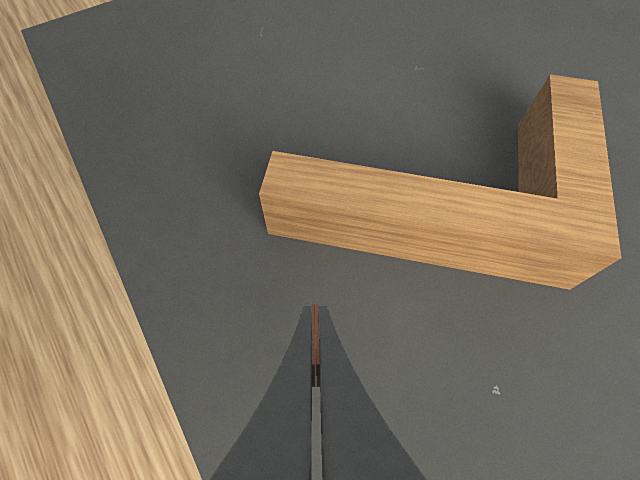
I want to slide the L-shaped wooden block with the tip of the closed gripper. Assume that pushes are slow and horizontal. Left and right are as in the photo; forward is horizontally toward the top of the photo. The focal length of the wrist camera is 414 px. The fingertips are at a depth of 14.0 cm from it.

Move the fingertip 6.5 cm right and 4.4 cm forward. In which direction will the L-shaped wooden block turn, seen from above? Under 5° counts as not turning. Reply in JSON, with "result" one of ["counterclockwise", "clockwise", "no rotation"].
{"result": "no rotation"}

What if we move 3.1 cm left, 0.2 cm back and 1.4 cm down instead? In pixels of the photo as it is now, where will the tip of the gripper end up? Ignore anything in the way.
(229, 328)

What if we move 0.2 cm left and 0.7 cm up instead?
(308, 308)

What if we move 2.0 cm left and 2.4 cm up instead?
(246, 289)

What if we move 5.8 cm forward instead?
(315, 172)
